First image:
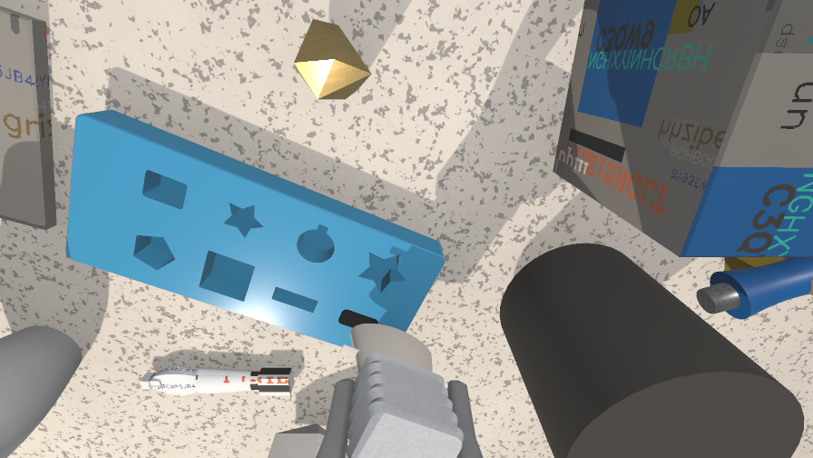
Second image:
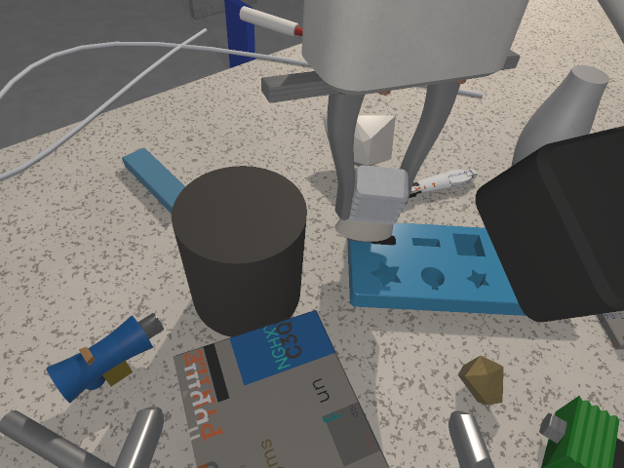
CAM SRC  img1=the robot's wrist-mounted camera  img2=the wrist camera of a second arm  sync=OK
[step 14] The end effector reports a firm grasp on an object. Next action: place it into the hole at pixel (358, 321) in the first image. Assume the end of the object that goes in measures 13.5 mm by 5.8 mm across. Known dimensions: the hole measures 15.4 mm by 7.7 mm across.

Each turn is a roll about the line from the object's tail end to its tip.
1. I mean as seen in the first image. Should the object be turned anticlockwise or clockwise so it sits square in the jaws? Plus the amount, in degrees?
24° anticlockwise
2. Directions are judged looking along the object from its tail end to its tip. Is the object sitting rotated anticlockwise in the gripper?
no
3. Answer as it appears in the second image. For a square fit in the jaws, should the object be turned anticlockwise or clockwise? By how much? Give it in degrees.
24° anticlockwise
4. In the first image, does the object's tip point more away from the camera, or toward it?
away
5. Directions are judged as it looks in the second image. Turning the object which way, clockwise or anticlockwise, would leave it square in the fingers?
anticlockwise
